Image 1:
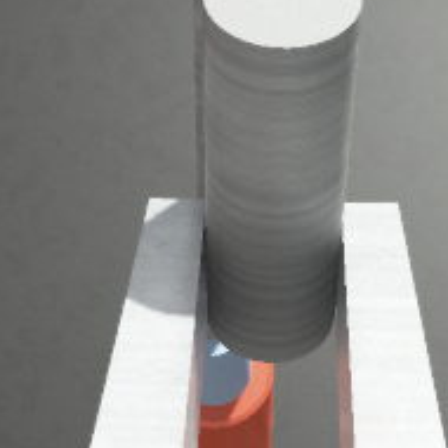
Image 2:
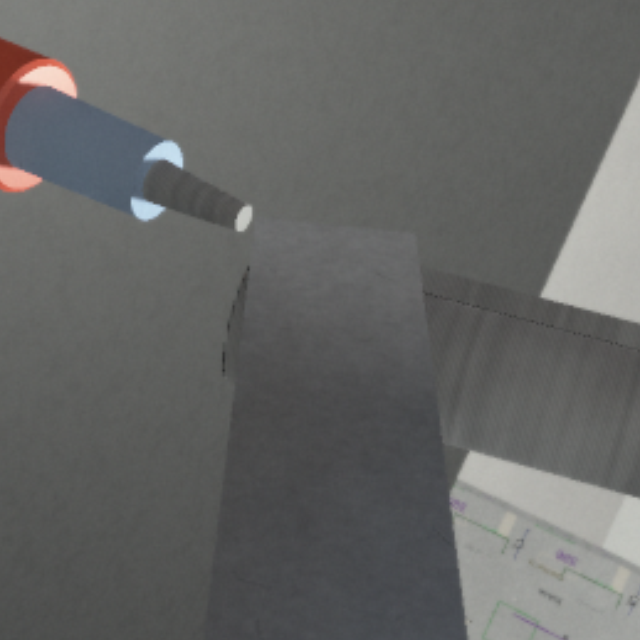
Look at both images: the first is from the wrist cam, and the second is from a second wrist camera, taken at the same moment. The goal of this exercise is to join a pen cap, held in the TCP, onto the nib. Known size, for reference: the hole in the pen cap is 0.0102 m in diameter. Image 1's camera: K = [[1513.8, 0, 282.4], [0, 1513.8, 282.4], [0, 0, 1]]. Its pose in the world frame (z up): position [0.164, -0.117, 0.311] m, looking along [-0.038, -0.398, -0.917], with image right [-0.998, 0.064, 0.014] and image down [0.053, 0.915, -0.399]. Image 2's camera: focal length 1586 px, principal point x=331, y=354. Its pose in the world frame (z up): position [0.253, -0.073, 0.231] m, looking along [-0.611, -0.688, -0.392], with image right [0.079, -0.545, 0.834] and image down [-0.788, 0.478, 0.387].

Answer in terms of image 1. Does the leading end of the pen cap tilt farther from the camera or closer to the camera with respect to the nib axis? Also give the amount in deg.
16.5° closer

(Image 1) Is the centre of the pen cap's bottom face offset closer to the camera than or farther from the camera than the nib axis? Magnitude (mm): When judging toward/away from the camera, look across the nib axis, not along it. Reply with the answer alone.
5.7 mm closer

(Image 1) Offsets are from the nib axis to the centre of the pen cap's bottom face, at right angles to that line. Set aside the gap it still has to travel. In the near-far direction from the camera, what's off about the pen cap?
It's too near the camera.

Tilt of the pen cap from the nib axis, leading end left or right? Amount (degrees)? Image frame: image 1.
1.6° left
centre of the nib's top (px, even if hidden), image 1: x=207, y=284
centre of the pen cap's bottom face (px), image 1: x=270, y=313
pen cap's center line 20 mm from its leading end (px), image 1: x=275, y=184
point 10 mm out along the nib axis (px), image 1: x=204, y=246
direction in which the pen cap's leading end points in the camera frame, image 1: [-0.03, 0.64, 0.76]
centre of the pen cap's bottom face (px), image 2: x=245, y=316
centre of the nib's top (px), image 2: x=244, y=218
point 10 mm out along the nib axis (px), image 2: x=326, y=254
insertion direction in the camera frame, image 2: [-0.83, -0.39, 0.39]
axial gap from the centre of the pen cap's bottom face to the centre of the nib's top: 4.7 mm
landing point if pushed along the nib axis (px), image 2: x=206, y=298
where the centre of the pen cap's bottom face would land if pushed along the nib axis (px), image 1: x=270, y=330

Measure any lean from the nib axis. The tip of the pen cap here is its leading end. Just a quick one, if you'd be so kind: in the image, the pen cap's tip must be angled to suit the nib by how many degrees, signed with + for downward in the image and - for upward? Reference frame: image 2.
-8.9°

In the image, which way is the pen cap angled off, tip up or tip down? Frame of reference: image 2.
Tip down
